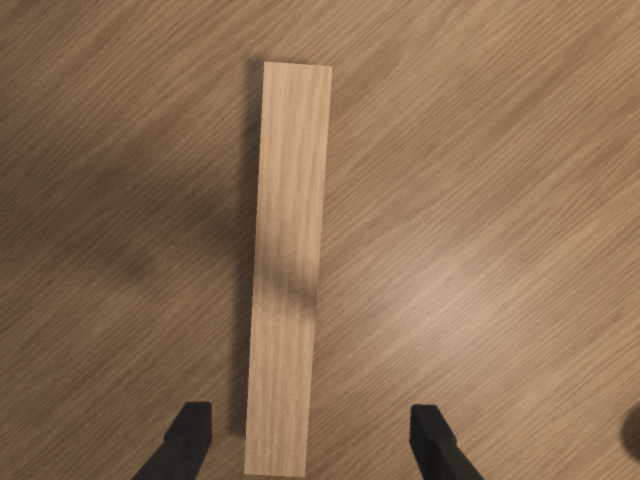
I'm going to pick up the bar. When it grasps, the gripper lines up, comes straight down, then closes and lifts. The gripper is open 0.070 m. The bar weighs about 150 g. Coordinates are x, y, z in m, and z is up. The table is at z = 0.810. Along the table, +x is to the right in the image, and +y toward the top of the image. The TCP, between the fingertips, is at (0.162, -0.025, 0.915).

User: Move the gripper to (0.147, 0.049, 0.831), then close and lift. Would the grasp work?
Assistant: Yes

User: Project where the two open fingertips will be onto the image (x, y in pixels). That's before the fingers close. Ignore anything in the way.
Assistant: (224, 208) and (348, 211)

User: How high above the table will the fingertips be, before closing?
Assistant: 0.021 m
